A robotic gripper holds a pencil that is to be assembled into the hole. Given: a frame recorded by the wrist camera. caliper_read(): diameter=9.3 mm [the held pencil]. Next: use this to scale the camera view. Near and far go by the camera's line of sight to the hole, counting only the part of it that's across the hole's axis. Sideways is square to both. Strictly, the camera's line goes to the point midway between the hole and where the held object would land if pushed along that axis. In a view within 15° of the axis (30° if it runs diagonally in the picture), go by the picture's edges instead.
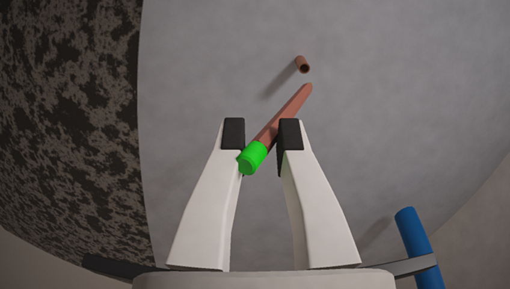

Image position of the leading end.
(311, 82)
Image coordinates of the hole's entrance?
(304, 68)
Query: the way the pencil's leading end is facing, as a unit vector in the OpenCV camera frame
[0.40, -0.45, 0.80]
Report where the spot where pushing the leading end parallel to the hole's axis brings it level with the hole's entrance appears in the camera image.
(303, 67)
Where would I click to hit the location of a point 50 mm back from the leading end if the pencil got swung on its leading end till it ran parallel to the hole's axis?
(325, 111)
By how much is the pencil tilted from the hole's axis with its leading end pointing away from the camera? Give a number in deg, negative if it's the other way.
20
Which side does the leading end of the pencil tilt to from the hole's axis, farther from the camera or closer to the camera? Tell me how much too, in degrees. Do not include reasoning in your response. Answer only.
Farther, 20°
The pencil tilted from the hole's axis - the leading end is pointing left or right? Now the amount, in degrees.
Right, 15°
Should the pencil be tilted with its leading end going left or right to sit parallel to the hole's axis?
Left
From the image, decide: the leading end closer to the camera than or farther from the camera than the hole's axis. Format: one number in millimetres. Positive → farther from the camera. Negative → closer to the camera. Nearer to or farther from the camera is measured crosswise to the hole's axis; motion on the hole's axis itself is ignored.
-1.2
